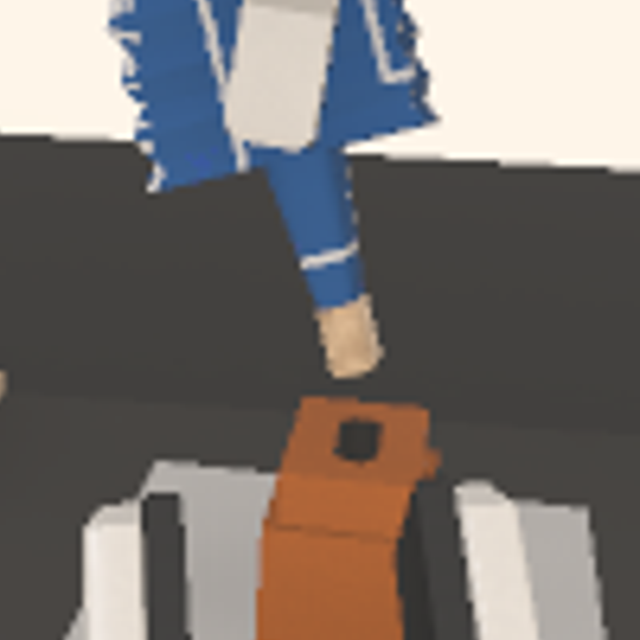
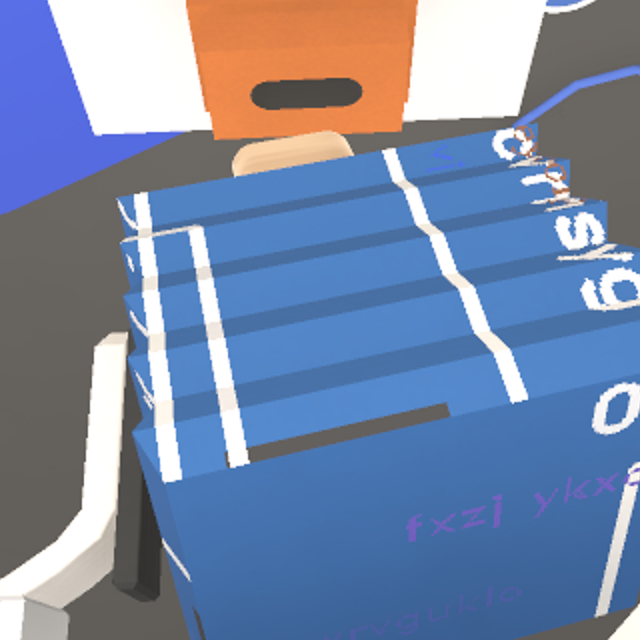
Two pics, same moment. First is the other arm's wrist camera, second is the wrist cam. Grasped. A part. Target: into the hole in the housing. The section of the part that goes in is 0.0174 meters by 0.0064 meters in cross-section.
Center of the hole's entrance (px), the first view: (358, 439)
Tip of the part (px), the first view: (357, 366)
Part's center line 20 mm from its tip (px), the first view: (325, 235)
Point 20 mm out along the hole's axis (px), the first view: (368, 314)
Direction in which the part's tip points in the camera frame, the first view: [0.24, 0.97, 0.04]
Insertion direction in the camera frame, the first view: [-0.04, 0.96, 0.28]
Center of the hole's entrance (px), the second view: (306, 94)
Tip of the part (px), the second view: (289, 154)
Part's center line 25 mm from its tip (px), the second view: (329, 259)
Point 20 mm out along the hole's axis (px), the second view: (311, 197)
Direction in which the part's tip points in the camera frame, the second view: [-0.23, -0.55, 0.80]
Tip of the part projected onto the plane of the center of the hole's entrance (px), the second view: (287, 91)
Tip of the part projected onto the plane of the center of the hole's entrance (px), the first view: (351, 446)
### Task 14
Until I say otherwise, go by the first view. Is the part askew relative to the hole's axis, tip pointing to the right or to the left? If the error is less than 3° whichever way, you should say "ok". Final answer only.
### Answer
Right
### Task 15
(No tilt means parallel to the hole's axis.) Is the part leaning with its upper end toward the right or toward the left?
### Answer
Its upper end is leaning toward the left.
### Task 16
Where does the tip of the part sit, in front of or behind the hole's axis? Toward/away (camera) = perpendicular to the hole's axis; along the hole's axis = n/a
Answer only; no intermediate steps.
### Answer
In front
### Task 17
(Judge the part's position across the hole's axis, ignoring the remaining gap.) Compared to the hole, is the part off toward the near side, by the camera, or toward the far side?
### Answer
Toward the near side, 2.8 mm.
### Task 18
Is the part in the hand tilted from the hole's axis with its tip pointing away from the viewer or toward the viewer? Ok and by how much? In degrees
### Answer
12° toward
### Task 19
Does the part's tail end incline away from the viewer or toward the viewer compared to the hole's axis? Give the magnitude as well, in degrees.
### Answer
12° away
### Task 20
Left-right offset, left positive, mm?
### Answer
1.0 mm
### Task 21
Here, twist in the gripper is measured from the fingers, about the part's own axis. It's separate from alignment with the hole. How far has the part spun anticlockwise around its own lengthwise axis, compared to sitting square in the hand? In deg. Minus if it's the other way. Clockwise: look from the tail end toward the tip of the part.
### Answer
2
